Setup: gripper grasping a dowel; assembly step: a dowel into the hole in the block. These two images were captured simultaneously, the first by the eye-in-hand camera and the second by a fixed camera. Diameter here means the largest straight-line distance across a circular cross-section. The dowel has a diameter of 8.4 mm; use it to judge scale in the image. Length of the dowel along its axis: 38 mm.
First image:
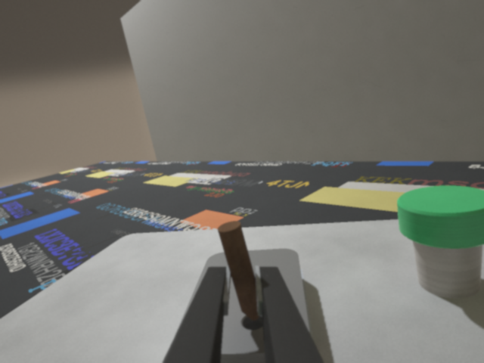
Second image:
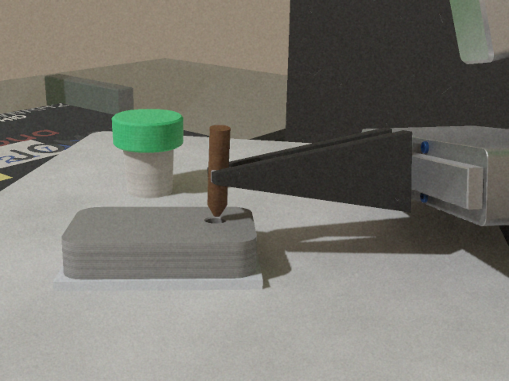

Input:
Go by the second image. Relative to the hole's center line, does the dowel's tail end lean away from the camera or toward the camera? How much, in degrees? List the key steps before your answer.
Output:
Tip at (216, 215)
30 mm back along its center line: (219, 147)
If it were straight, that would be at (217, 145)
The difference has a component of 1.8 px toward the camera
At about 0.47 px/mm, that's 1.8 / 0.47 = 3.8 mm
Its tail end leans asin(3.8 / 30) = 7° that way, so its tip points away from the camera
Answer: Toward, 7 degrees
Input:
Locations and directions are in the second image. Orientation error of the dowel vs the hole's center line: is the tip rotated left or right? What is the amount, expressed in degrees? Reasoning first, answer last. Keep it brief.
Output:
Tip at (216, 215)
30 mm back along its center line: (219, 147)
If it were straight, that would be at (217, 145)
The difference has a component of 2.3 px right
At about 2.46 px/mm, that's 2.3 / 2.46 = 0.9 mm
Its tail end leans asin(0.9 / 30) = 2° that way, so its tip points left
Answer: Left, 2 degrees
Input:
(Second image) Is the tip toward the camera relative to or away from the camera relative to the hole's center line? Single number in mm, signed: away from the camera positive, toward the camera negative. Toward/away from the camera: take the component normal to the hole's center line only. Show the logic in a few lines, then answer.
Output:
The second image: tip at (216, 215), hole at (215, 220)
The first image: tip at (254, 317), hole at (253, 321)
Let g be the gap along the axis, d the offset away from the second image's camera, and s the offset to the right in the second image
s ≈ 0.4 mm
In the second image it looks 2.0 mm out along the axis: 0.96 g + 0.29 d = 2.0
In the first image it looks 0.7 mm across the axis (right is positive): 0.99 d - 0.16 s = 0.7
Solving: g = 1.9 mm, d = 0.8 mm
Answer: 0.8
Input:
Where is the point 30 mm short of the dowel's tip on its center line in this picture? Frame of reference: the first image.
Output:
(235, 247)
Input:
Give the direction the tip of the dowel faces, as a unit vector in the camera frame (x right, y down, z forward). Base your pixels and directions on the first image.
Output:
[0.24, 0.94, 0.25]
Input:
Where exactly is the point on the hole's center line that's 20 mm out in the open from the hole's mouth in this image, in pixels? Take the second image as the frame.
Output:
(215, 173)
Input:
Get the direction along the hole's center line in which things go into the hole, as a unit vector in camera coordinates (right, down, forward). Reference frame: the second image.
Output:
[-0.02, 0.97, 0.25]
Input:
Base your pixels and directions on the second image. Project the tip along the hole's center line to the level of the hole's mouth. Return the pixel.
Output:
(216, 219)
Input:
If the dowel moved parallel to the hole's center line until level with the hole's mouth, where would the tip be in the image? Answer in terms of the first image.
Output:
(255, 321)
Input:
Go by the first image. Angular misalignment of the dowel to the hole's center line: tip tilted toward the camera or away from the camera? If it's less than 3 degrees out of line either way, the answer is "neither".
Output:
neither
